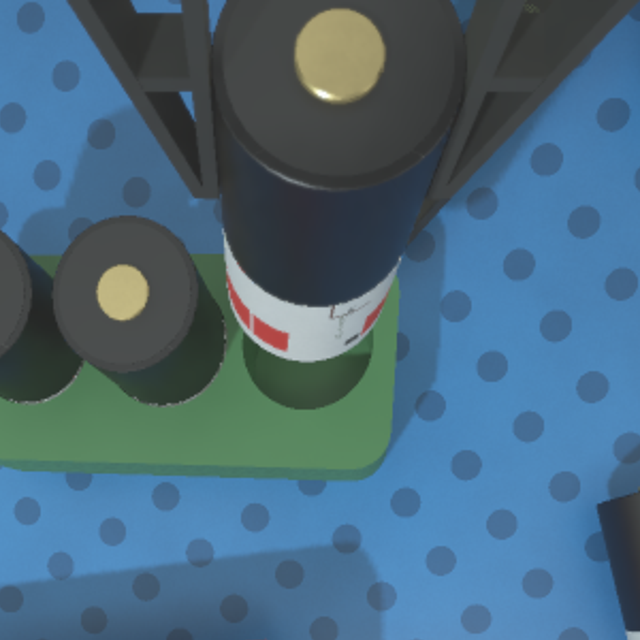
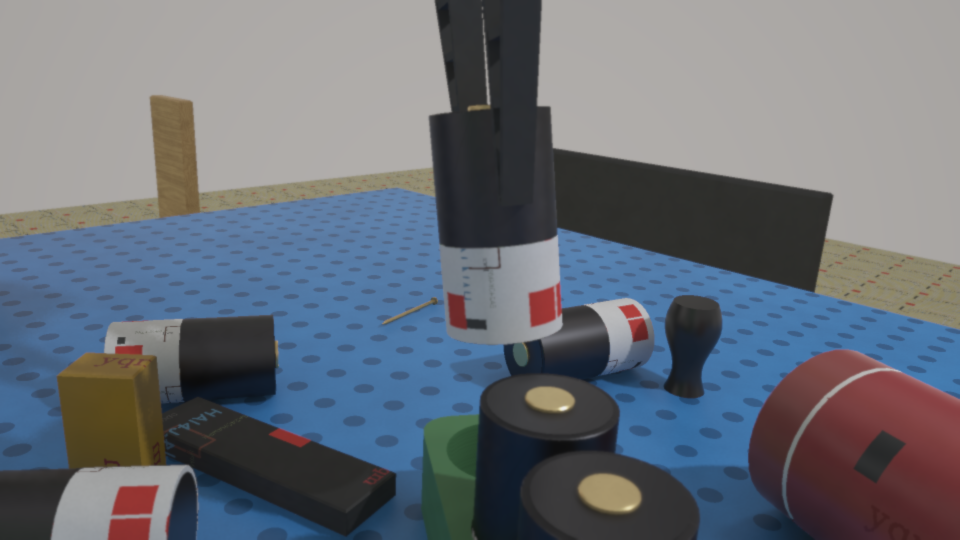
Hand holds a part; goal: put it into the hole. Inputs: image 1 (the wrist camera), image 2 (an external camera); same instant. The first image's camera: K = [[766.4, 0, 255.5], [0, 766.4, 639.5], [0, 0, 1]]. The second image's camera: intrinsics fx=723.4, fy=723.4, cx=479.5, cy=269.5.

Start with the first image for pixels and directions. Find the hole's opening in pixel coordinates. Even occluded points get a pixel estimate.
(307, 342)

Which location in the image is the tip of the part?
(307, 282)

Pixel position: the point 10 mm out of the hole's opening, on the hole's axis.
(304, 330)

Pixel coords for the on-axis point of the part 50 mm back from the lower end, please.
(330, 118)

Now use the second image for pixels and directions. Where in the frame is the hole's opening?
(502, 450)

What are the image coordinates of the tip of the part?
(504, 328)

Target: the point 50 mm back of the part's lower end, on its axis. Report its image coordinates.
(492, 151)

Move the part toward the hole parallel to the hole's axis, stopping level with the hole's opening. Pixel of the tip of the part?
(496, 446)

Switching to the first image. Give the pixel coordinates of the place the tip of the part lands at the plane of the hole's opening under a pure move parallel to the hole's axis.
(316, 337)

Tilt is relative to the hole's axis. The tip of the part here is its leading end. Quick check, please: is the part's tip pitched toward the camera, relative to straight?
Yes

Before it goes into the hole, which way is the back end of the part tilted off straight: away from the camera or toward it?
The back end is tilted 4° away from the camera.

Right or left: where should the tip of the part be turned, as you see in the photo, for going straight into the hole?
right

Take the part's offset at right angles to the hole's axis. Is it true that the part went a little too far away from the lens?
Yes

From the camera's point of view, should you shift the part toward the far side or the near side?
The near side

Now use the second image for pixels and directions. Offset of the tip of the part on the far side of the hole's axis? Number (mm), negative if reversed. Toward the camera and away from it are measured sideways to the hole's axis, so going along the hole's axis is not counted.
2

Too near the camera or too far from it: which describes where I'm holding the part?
Too far from it.

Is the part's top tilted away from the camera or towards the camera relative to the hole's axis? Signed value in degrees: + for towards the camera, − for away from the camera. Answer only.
-6

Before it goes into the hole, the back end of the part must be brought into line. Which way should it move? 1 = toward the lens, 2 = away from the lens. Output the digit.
1
